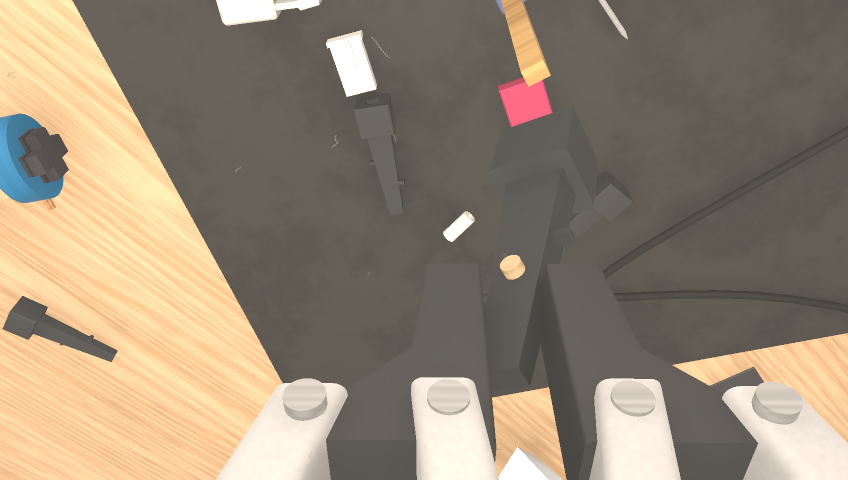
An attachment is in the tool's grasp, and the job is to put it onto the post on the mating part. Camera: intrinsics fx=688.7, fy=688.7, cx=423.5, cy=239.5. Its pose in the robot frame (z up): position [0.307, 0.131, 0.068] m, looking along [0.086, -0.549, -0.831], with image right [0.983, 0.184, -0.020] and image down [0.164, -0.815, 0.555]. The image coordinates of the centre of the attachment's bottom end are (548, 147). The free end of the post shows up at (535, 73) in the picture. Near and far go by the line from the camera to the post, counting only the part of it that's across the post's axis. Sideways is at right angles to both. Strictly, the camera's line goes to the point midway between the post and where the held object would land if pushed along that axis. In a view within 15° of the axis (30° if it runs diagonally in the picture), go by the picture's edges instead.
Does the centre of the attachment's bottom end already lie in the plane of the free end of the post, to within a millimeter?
No
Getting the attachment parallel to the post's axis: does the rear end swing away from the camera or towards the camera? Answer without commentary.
Towards
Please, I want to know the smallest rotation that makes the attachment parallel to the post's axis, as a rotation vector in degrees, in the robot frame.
[-10, 11, 0]
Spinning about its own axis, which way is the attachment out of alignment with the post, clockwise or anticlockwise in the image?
It's out clockwise.
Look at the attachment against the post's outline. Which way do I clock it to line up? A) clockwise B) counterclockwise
B
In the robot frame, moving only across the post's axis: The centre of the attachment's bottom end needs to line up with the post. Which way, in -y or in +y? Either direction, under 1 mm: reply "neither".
+y
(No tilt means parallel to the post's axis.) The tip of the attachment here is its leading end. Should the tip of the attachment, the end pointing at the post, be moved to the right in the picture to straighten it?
No
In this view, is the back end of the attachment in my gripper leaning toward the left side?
Yes
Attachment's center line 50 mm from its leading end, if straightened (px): (601, 323)
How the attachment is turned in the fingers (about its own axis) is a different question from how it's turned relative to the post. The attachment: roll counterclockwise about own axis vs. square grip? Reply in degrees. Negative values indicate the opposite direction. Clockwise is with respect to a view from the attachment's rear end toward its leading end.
+30
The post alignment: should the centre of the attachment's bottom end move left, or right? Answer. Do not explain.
Right
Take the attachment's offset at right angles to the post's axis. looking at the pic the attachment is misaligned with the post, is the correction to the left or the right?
to the right
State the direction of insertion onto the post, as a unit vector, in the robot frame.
[0.00, 0.00, -1.00]
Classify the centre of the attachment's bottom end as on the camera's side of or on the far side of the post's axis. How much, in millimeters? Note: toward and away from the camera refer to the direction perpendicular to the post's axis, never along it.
Far side, 3.4 mm
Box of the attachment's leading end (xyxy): [498, 105, 600, 185]
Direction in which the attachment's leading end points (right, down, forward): [0.24, -0.65, 0.72]
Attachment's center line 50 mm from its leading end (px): (507, 353)
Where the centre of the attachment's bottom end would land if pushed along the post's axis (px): (532, 90)
